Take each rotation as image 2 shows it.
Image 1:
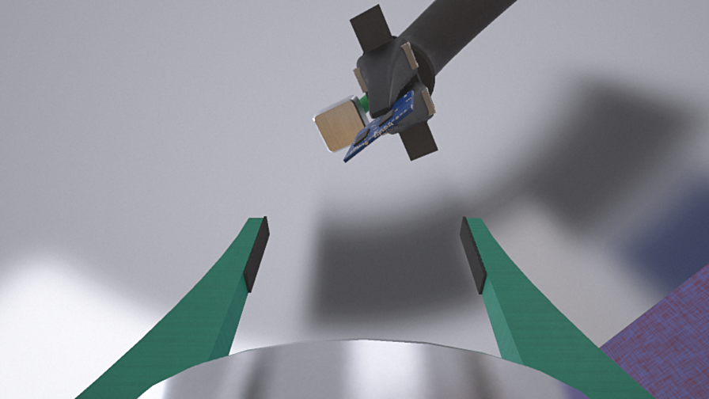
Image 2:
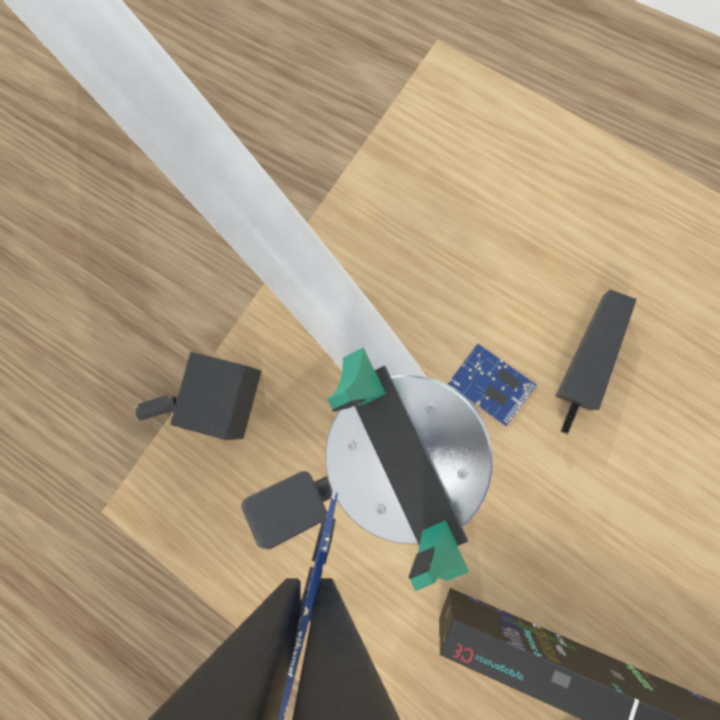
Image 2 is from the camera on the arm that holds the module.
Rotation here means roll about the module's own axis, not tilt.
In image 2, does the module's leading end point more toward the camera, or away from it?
Away
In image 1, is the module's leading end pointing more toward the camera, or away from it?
Toward
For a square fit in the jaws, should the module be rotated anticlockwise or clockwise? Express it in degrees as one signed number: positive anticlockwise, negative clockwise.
14
